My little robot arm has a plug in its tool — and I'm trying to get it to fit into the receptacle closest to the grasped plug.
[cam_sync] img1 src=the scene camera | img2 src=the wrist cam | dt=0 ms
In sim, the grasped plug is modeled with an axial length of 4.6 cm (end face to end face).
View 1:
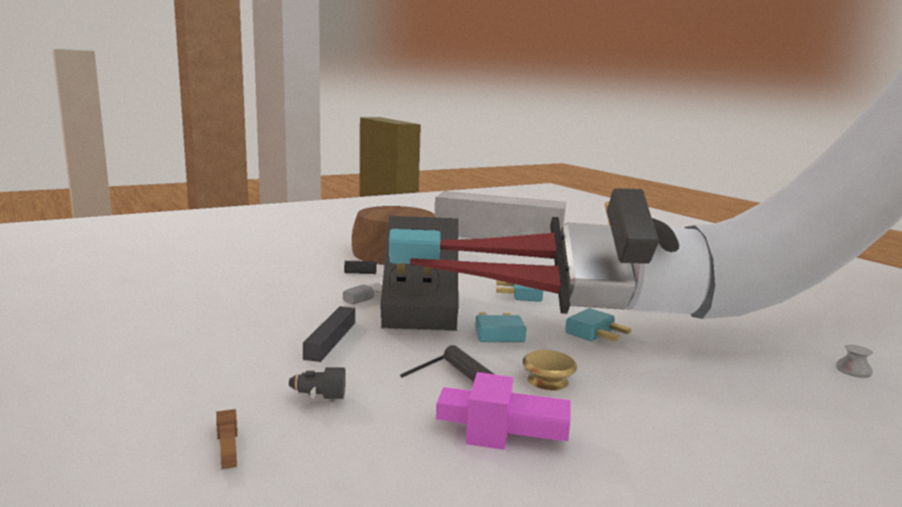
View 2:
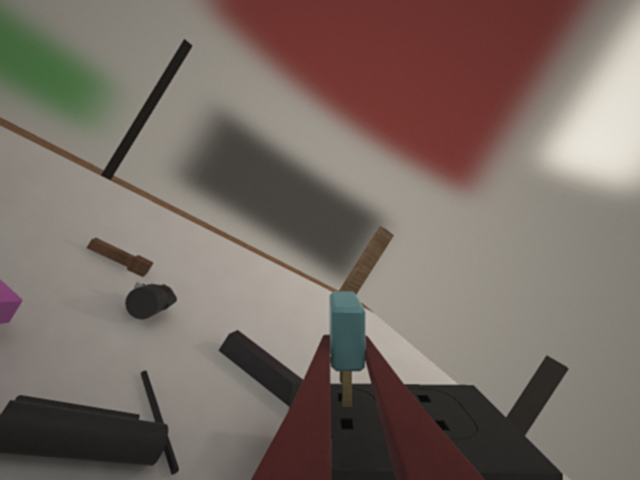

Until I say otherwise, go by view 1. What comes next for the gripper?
It's lined up and straight, so push it straight in.
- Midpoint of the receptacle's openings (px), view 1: (414,279)
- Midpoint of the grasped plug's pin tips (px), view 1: (414,272)
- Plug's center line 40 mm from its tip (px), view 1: (414,239)
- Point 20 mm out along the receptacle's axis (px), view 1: (414,263)
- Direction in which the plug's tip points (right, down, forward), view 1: [-0.05, 0.67, 0.74]
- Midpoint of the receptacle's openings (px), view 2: (345,409)
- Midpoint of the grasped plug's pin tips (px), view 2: (344,391)
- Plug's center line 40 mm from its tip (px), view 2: (345,309)
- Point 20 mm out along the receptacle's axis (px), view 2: (345,368)
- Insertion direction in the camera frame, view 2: [-0.01, 1.00, 0.01]
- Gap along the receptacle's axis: 8.9 mm
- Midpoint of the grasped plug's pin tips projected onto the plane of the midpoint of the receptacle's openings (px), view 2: (344,409)
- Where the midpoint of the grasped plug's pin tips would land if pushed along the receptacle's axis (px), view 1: (414,279)
